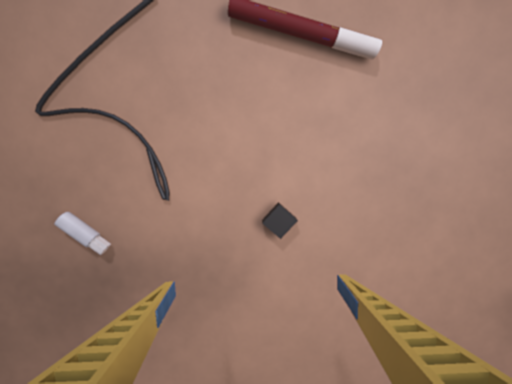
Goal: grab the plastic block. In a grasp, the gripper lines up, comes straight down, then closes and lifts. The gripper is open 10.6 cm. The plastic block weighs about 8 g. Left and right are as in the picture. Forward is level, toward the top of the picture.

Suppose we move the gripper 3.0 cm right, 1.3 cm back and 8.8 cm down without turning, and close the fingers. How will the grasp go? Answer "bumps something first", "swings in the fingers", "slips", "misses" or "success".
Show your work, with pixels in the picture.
Open fingertips: (233, 252) and (334, 248)
Their height above the table: 1.0 cm
Way in: clear.
Between the pads: nothing. They close 0.8 cm to the side of it.
Answer: misses

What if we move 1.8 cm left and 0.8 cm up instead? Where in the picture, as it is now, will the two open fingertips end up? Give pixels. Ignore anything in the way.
(142, 295) and (312, 288)

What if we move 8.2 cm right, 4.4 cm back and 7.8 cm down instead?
(283, 285) and (386, 280)

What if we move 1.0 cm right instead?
(190, 288) and (351, 281)

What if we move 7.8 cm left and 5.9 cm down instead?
(109, 252) and (227, 247)
